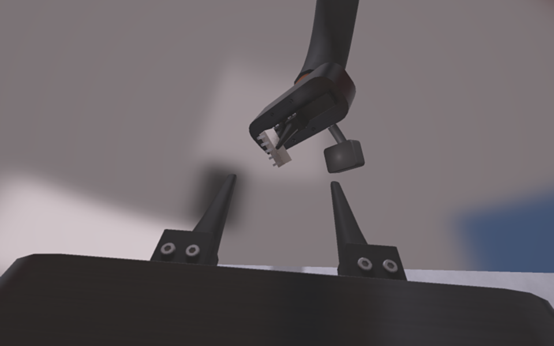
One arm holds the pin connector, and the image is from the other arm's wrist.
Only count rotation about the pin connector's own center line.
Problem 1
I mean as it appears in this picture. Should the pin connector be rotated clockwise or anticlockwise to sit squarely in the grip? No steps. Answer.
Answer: clockwise
